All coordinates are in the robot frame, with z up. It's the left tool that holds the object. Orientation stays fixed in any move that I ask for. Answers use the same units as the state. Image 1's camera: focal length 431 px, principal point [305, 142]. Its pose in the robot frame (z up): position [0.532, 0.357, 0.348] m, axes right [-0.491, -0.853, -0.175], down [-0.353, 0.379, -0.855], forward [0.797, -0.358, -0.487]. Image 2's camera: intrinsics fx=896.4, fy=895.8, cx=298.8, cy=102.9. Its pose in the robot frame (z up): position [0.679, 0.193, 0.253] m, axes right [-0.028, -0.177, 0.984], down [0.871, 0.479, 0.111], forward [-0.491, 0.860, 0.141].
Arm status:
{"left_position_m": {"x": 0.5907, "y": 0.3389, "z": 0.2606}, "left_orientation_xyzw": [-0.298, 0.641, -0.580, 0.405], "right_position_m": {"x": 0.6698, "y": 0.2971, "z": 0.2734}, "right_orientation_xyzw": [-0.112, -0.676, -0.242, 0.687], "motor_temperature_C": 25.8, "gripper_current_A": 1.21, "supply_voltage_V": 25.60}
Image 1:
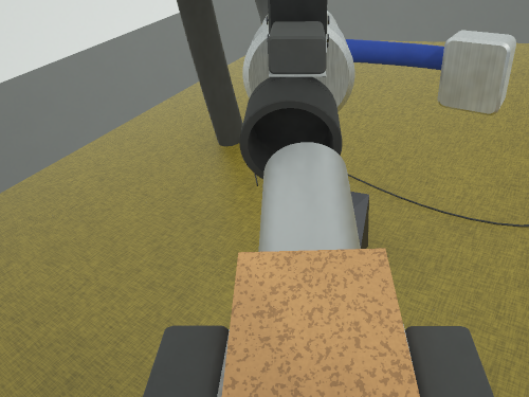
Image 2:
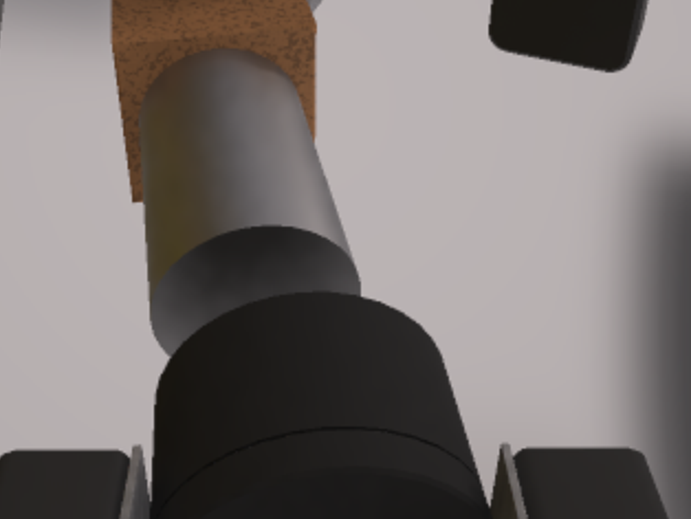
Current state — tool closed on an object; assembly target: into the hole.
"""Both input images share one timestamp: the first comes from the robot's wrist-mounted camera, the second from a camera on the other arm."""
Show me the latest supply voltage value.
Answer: 25.60 V

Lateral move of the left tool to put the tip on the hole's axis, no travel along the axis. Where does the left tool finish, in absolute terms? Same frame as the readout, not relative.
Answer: {"x": 0.5926, "y": 0.3426, "z": 0.2662}
